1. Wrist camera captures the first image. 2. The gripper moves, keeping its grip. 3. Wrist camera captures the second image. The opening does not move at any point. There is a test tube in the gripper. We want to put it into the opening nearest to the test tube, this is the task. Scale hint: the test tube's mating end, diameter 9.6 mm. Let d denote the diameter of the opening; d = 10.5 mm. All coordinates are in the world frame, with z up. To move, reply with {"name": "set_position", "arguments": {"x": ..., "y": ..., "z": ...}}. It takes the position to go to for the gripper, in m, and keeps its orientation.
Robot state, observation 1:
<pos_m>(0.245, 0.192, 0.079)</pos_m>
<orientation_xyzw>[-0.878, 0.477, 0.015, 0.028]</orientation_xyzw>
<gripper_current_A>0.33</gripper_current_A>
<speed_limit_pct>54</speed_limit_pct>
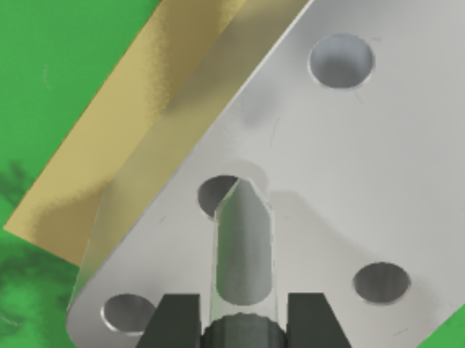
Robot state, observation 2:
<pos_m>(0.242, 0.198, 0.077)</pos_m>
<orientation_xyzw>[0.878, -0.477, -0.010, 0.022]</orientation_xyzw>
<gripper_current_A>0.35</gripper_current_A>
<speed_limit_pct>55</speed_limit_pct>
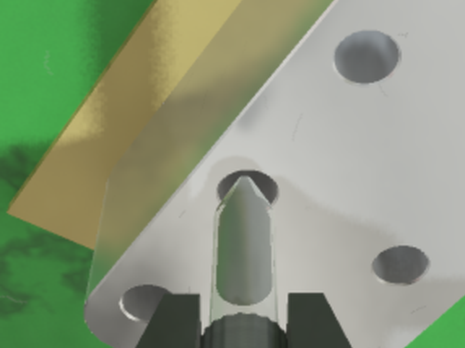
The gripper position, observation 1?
(0.245, 0.192, 0.079)
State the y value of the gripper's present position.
0.198
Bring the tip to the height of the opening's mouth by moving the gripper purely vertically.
{"name": "set_position", "arguments": {"x": 0.242, "y": 0.198, "z": 0.070}}
